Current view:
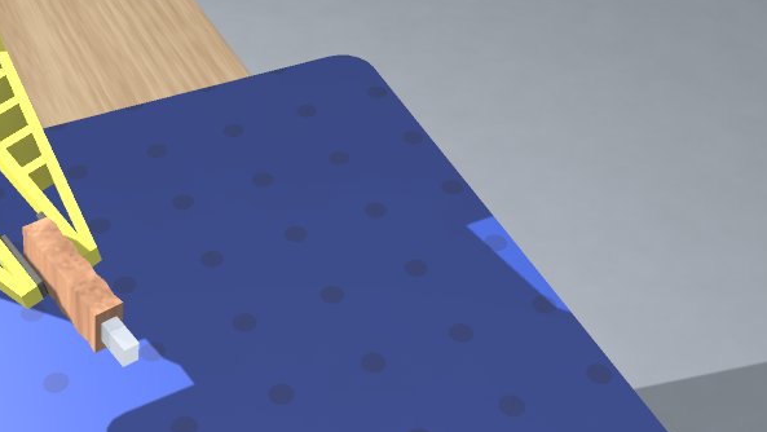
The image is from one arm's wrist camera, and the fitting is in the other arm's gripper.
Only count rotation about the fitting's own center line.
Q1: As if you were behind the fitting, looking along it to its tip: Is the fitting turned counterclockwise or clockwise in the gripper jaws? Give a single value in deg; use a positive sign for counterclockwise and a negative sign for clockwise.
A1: 15.2
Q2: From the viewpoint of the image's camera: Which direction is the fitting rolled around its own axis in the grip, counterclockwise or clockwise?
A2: clockwise
